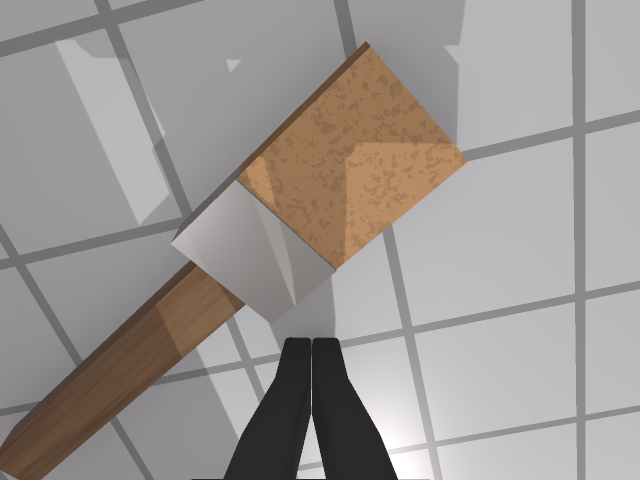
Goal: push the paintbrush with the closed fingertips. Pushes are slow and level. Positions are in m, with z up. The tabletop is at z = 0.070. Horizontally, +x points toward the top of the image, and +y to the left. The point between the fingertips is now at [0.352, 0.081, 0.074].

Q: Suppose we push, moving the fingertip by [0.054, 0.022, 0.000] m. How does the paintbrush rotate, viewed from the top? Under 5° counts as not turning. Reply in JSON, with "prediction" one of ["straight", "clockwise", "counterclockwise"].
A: {"prediction": "counterclockwise"}

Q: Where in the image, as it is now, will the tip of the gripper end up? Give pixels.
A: [231, 206]

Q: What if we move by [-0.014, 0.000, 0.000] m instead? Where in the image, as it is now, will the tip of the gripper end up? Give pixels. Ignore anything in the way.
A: [312, 391]

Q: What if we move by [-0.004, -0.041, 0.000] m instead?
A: [435, 367]
